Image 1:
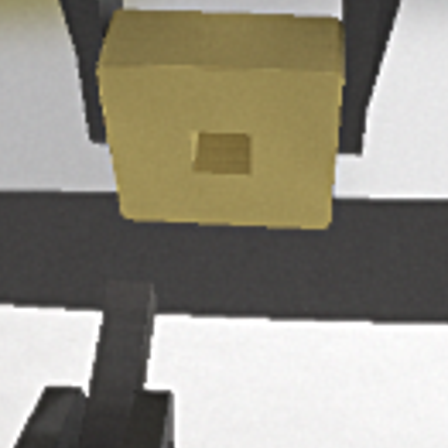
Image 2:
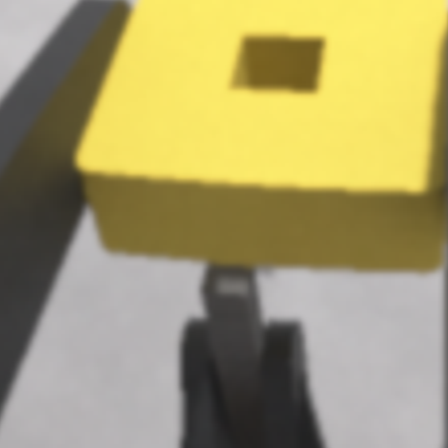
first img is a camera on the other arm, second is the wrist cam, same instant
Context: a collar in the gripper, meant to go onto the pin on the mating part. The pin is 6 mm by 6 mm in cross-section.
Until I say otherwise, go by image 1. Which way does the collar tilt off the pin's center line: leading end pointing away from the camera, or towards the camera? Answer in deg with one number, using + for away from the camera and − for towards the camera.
0
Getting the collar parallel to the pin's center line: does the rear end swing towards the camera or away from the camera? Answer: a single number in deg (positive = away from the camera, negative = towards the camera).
0
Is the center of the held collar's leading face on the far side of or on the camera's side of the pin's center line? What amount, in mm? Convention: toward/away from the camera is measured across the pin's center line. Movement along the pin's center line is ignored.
3 mm to the camera's side
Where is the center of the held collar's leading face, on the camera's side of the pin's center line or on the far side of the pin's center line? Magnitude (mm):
3 mm to the camera's side
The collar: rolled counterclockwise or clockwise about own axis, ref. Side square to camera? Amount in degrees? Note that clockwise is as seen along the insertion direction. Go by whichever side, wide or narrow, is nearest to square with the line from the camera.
7 degrees clockwise
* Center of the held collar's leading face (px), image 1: [221, 154]
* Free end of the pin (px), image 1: [133, 294]
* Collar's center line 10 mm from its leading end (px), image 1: [227, 107]
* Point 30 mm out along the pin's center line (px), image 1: [162, 135]
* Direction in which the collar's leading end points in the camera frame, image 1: [-0.06, 0.75, -0.66]
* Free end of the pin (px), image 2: [226, 274]
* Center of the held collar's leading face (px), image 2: [287, 148]
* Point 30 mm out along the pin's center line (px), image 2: [197, 102]
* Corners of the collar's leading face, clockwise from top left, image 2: [166, 42], [447, 53], [444, 276], [96, 254]
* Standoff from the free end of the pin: 25 mm
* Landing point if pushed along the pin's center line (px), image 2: [302, 288]
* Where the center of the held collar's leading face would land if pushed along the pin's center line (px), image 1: [204, 292]
